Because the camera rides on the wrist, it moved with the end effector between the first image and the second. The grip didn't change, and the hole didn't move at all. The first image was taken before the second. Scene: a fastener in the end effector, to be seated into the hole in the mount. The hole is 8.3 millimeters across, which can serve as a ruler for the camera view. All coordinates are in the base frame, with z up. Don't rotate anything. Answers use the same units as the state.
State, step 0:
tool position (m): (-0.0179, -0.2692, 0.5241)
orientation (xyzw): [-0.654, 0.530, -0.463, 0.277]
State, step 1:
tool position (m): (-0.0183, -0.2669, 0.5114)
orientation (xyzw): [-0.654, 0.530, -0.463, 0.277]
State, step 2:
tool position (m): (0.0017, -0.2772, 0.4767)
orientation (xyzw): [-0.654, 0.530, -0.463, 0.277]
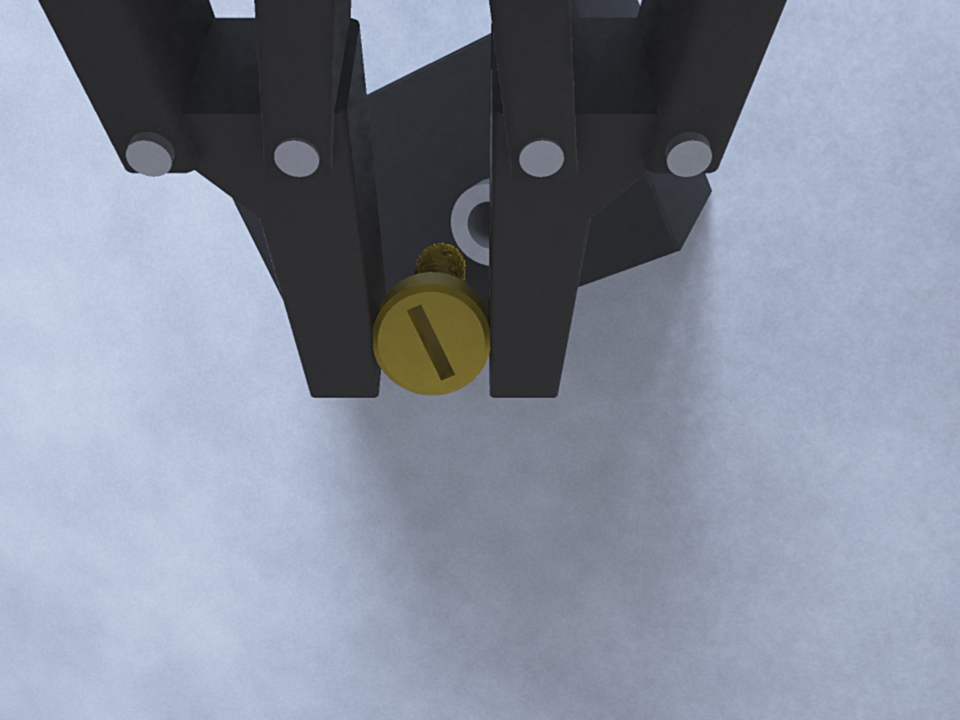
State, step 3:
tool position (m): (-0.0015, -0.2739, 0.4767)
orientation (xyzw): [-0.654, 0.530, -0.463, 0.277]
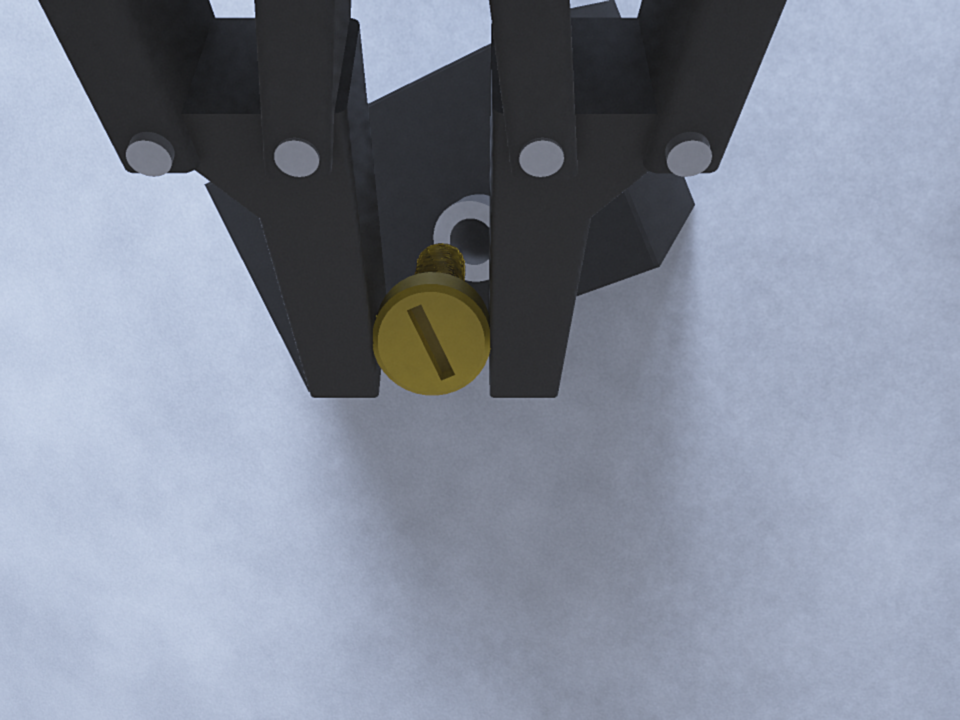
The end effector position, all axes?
(-0.0015, -0.2739, 0.4767)
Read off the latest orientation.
[-0.654, 0.530, -0.463, 0.277]
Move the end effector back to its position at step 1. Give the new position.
(-0.0183, -0.2669, 0.5114)
